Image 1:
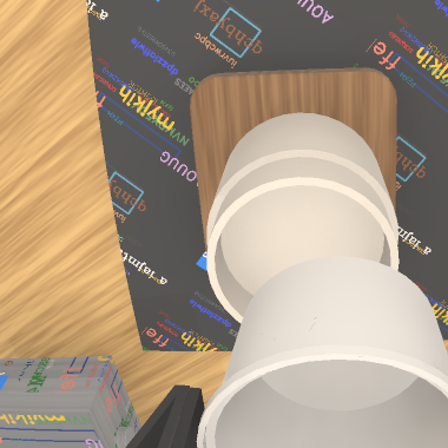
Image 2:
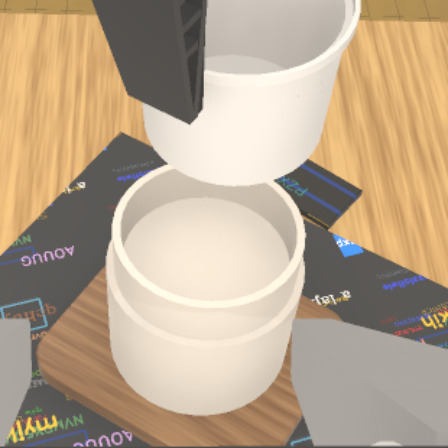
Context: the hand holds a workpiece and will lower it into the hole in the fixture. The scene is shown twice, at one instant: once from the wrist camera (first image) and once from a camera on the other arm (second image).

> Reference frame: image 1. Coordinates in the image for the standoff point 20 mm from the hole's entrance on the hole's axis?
(303, 313)

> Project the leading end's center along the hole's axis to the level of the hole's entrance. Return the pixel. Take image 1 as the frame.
(331, 264)

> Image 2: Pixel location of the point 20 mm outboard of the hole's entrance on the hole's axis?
(214, 171)

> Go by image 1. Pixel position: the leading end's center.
(339, 341)

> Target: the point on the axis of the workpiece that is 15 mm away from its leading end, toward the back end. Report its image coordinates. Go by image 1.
(339, 391)

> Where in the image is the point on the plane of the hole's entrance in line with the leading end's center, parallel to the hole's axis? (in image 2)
(222, 209)

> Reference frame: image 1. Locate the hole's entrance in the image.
(302, 267)

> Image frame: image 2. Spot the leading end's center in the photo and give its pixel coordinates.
(233, 117)

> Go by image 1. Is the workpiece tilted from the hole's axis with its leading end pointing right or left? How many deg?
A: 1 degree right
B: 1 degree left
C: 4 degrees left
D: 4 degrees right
D

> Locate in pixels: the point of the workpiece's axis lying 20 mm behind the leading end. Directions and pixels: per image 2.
(238, 45)

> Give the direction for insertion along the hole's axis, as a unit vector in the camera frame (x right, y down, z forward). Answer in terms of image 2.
[-0.03, 0.57, 0.82]

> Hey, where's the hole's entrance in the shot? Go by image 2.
(208, 228)

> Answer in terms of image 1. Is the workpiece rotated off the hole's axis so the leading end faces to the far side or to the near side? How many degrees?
0 degrees

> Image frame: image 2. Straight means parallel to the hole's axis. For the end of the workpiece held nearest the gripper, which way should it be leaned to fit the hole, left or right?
right

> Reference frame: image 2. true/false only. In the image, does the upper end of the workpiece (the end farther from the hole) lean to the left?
true
